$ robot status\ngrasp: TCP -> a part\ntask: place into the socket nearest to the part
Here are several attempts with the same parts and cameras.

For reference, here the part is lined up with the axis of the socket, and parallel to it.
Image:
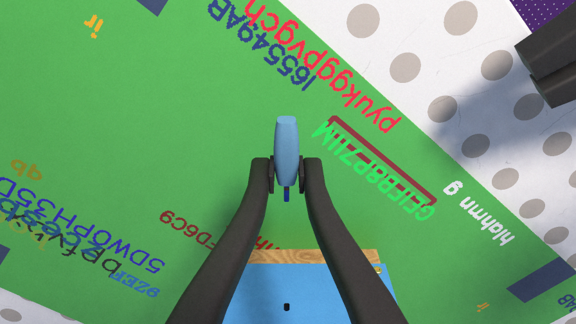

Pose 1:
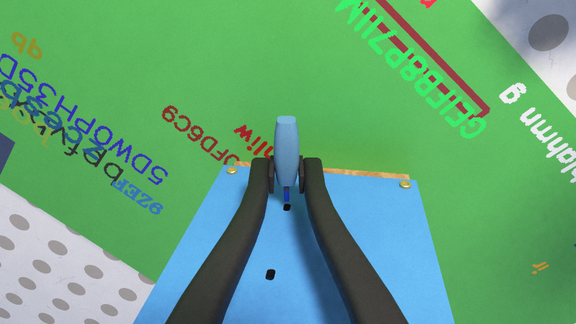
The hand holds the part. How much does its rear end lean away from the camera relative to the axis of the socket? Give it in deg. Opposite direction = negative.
0.0

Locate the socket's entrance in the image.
(286, 207)

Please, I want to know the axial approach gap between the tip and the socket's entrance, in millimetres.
4.0

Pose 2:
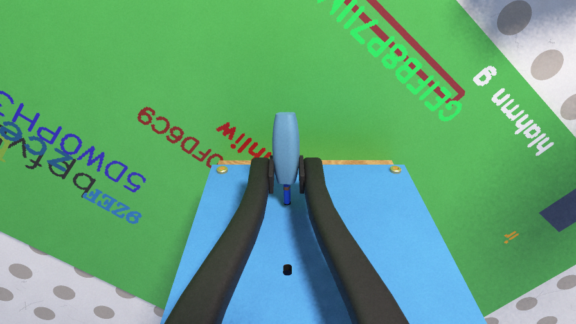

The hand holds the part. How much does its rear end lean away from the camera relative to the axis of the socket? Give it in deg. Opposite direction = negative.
15.2

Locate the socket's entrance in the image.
(287, 201)

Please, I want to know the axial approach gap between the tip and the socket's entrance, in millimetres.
2.5

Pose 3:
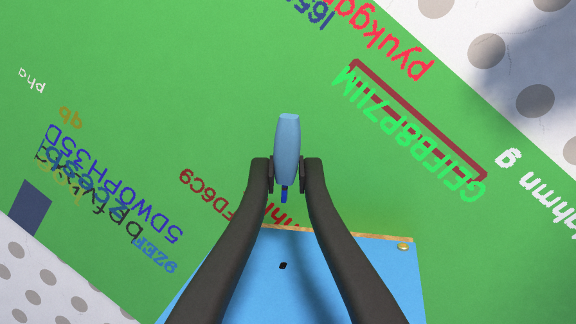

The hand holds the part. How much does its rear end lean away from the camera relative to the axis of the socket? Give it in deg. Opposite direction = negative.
-3.1

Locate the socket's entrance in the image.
(282, 265)

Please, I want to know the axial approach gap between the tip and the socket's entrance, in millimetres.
28.7

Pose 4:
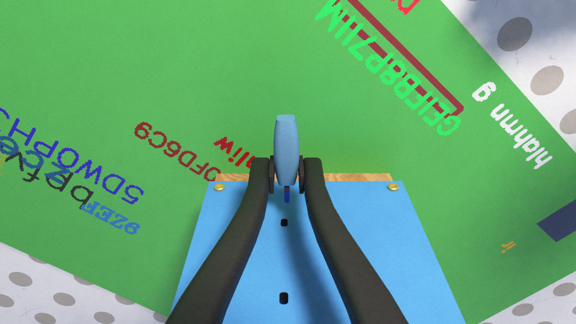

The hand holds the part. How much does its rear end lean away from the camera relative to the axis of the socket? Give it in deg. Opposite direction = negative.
5.7

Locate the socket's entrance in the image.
(284, 222)

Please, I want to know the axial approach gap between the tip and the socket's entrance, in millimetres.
8.5

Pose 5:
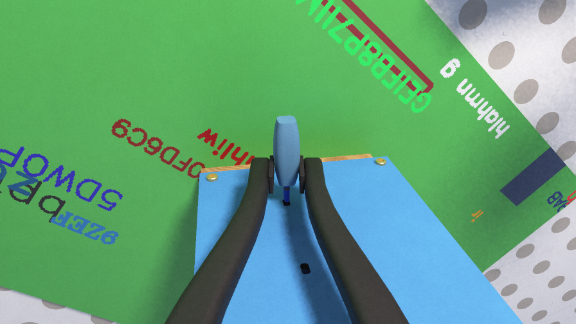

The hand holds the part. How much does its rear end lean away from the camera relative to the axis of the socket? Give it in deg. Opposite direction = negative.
0.1

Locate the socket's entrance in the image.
(286, 202)

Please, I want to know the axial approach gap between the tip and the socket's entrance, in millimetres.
1.7

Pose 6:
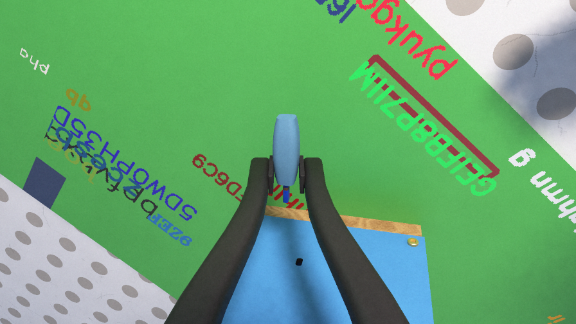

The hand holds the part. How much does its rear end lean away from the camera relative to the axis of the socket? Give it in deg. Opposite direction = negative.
5.3

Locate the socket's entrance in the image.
(299, 261)

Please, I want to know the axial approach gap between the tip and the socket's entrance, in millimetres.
33.2

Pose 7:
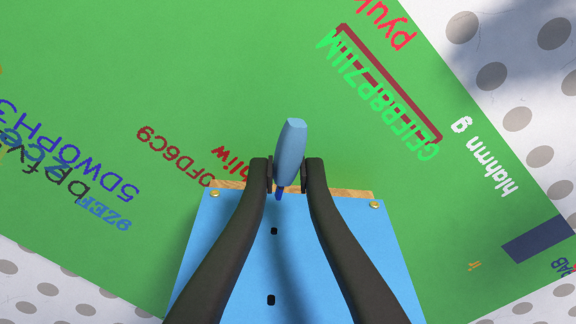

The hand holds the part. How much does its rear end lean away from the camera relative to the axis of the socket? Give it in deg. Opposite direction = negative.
-1.7

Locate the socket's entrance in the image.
(274, 230)

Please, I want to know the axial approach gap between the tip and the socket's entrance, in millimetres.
20.3
